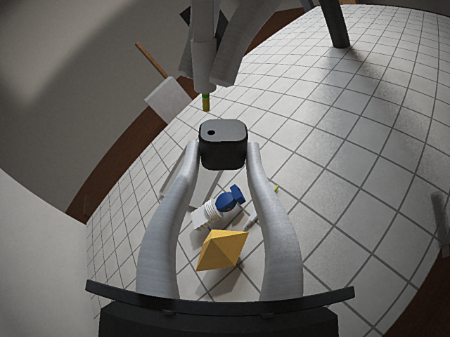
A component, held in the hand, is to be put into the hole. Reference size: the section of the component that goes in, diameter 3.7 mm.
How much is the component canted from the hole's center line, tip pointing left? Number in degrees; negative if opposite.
0

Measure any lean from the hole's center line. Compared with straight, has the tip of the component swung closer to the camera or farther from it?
farther

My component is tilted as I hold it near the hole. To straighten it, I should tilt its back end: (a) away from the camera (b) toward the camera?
a

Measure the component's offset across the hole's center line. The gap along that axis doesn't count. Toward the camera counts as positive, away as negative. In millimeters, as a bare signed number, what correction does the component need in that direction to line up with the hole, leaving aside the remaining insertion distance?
2.9

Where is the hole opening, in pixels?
[211, 132]

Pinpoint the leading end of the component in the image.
[206, 110]

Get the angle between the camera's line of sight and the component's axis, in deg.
55°

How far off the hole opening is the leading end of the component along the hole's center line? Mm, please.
13.1 mm

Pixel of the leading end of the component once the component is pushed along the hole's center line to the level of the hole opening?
[207, 129]

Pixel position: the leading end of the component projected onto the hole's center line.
[210, 112]

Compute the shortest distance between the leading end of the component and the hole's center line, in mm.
3.5 mm
